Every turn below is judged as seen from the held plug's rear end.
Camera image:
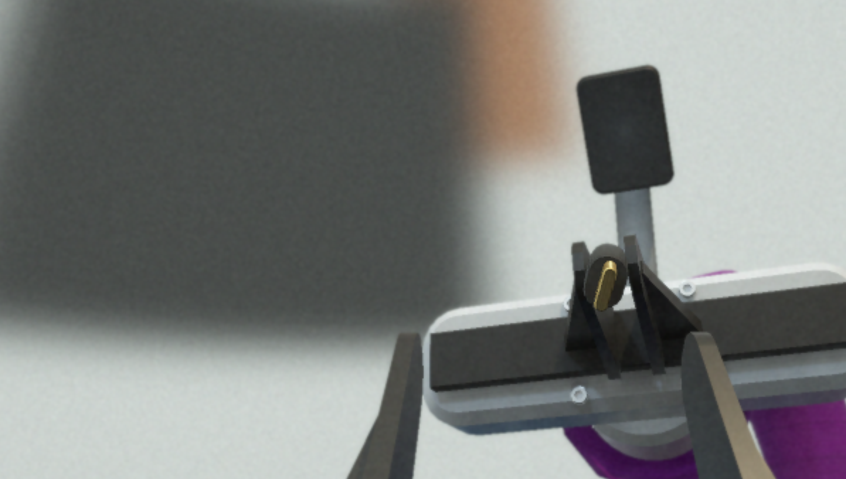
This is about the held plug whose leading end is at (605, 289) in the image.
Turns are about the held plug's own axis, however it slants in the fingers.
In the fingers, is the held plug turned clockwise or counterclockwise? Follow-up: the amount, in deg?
24.4° counterclockwise
